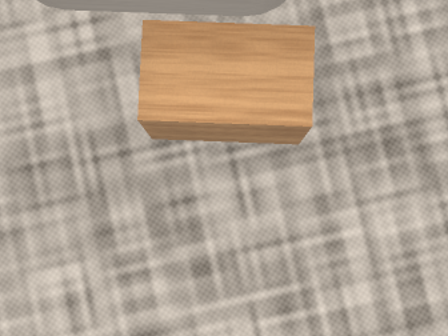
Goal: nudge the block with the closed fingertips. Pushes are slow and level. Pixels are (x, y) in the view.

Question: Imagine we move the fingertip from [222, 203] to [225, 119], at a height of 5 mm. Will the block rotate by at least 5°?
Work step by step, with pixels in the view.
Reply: In the view, it goes mostly up.
The center of mass is at [226, 87]. Projected to the push's height, it's at [226, 96].
The push's line passes through the center of mass.
Pushing up, through the center of mass, slides it with almost no turn.
Answer: No
